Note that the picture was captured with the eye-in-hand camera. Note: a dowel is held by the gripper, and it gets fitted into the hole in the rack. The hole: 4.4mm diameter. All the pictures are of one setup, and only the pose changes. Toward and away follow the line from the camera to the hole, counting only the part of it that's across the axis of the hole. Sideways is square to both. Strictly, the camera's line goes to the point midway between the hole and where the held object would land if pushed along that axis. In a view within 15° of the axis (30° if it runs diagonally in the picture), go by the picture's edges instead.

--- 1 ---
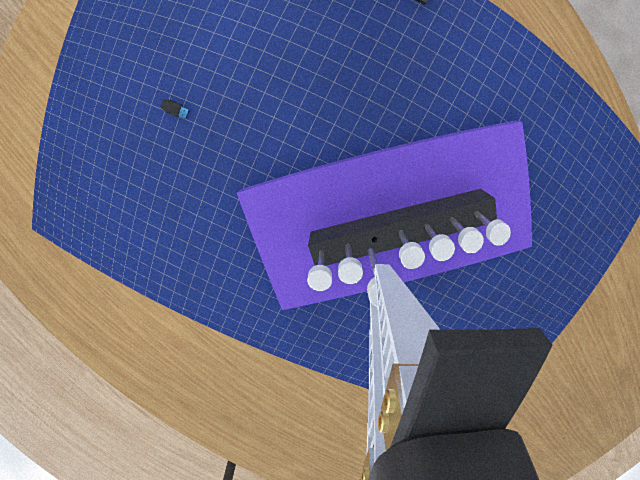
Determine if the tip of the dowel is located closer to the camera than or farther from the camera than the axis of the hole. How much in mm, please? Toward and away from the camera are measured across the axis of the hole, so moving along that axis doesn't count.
Closer, 2 mm

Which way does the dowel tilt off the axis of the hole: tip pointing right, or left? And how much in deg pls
Left, 2°
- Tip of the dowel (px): (370, 251)
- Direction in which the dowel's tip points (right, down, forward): [0.04, -0.31, 0.95]

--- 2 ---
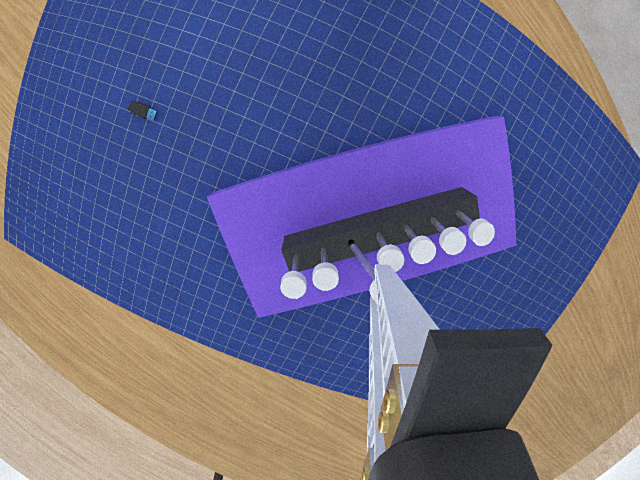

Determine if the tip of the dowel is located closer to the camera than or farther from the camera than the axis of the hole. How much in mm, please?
Closer, 2 mm

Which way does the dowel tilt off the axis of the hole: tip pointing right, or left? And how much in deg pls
Left, 10°
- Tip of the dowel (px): (353, 246)
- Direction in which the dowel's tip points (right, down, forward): [-0.19, -0.36, 0.91]

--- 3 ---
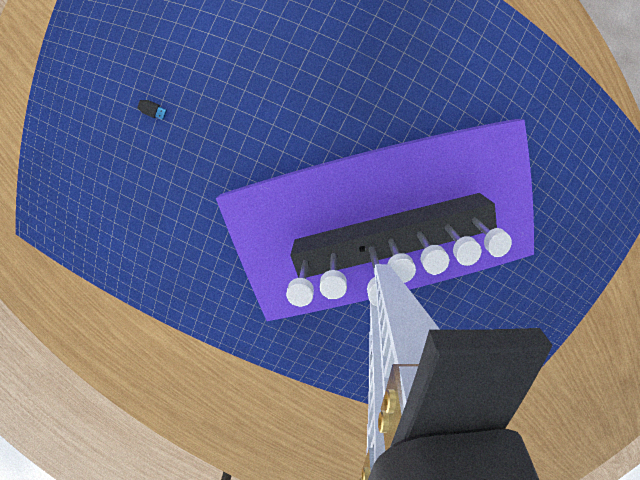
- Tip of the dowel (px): (371, 249)
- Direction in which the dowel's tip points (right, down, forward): [0.05, -0.33, 0.94]

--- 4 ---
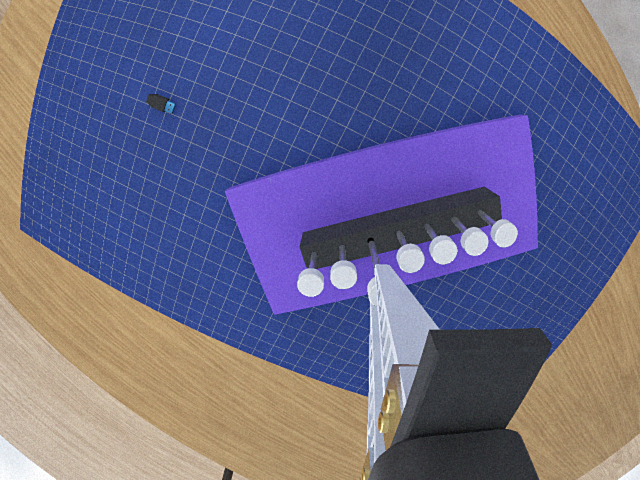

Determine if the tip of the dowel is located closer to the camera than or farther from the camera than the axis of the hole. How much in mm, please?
0 mm

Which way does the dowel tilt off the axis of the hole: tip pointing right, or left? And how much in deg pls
0°
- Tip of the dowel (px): (371, 243)
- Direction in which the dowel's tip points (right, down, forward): [0.04, -0.39, 0.92]

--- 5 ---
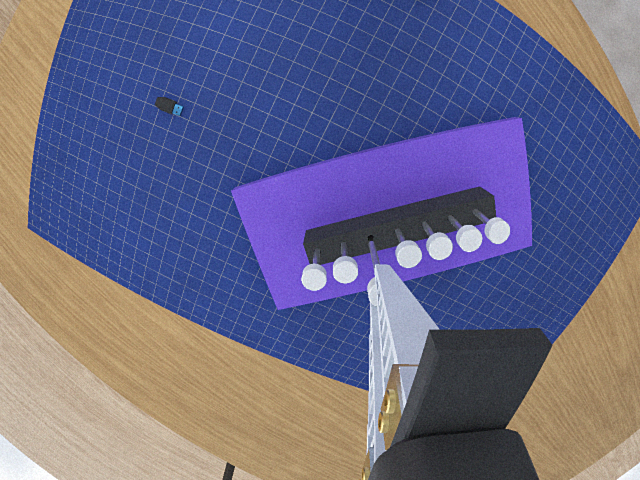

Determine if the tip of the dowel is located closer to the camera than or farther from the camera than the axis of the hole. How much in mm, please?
Closer, 3 mm

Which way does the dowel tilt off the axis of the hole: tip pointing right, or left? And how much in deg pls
0°
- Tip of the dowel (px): (371, 243)
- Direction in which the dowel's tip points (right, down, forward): [0.04, -0.39, 0.92]

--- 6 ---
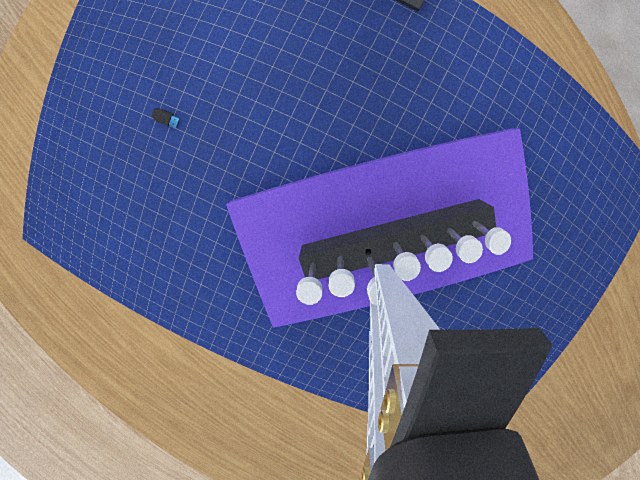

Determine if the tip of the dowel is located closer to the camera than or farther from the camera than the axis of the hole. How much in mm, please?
Farther, 2 mm

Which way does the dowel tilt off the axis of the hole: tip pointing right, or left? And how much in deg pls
Left, 2°
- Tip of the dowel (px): (370, 259)
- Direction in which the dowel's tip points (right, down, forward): [0.03, -0.21, 0.98]

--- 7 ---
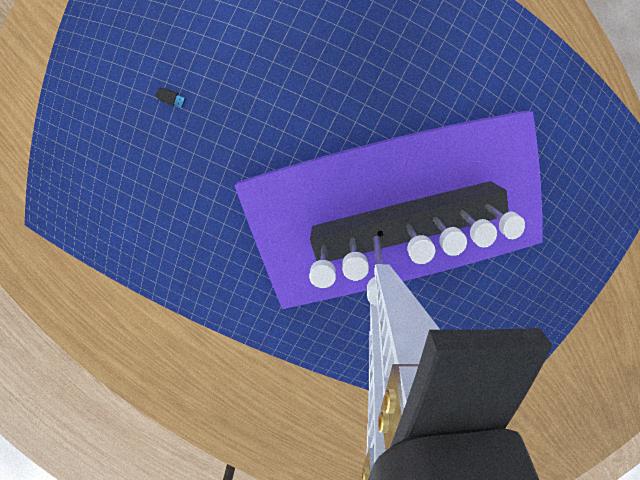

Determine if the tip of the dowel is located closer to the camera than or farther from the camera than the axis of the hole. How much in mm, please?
Closer, 1 mm

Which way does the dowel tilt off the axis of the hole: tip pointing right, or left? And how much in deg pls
Right, 4°
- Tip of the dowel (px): (376, 238)
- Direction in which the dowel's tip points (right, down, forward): [0.10, -0.45, 0.89]

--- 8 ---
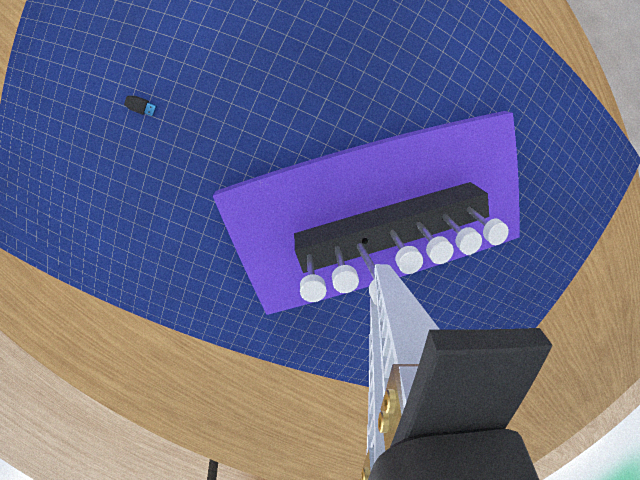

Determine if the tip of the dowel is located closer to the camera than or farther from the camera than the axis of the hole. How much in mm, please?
Closer, 3 mm

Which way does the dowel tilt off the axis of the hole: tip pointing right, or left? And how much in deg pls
Left, 4°
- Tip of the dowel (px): (359, 246)
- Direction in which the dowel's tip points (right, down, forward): [-0.11, -0.36, 0.92]
